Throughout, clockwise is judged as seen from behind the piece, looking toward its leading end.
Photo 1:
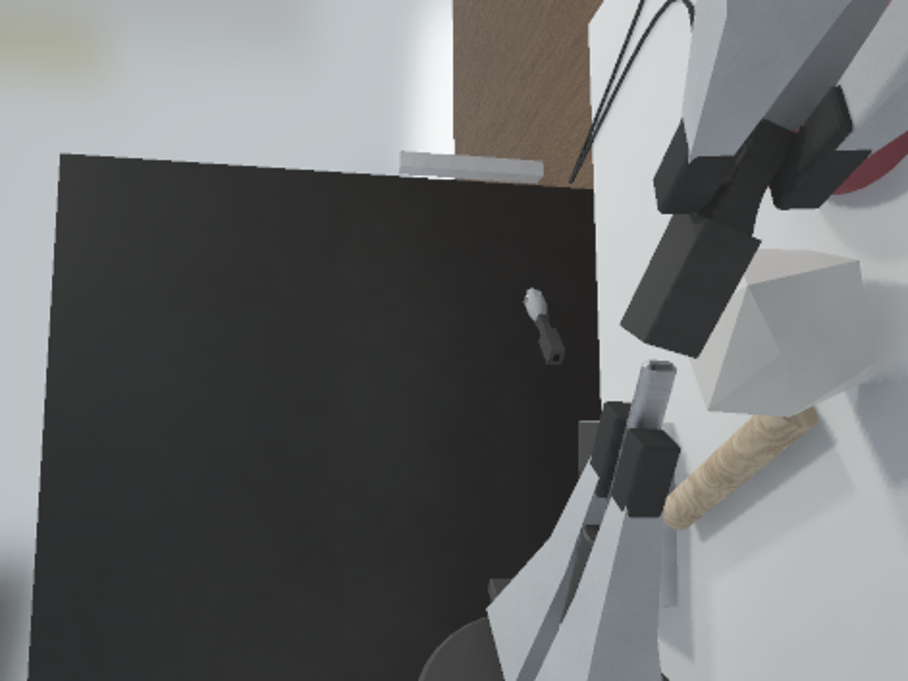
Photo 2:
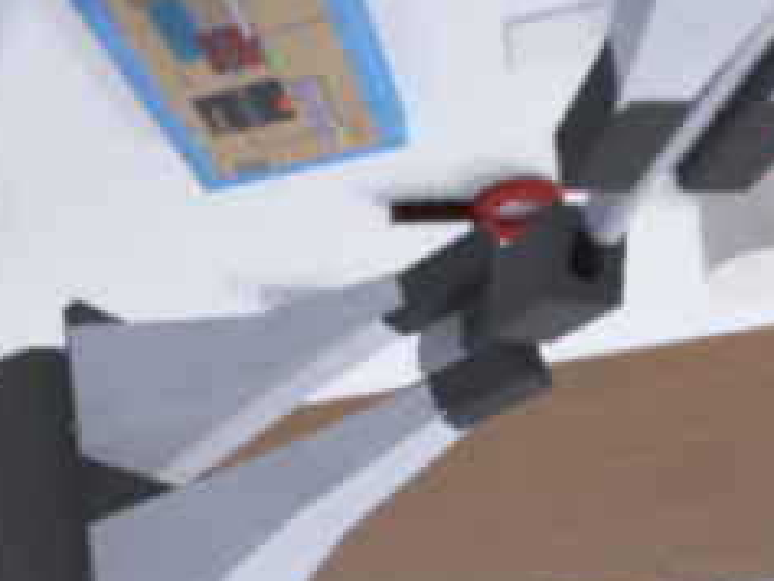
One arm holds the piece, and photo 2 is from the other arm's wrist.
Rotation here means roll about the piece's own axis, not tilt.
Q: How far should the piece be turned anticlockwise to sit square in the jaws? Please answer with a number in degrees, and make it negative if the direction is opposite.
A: -15
